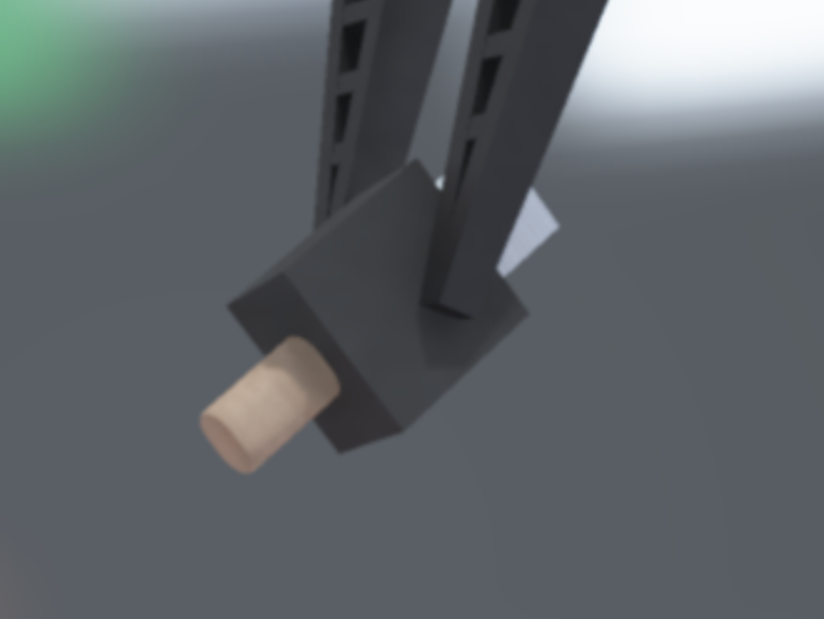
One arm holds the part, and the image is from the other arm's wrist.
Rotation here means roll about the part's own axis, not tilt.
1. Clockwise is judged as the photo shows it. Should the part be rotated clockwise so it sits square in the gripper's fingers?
Yes
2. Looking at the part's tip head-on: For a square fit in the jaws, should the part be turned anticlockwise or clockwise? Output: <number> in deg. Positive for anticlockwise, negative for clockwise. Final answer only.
-14.2
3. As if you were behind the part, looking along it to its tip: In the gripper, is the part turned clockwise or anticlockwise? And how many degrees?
14.2 degrees clockwise
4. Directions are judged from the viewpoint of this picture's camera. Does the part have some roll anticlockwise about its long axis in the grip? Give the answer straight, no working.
Yes
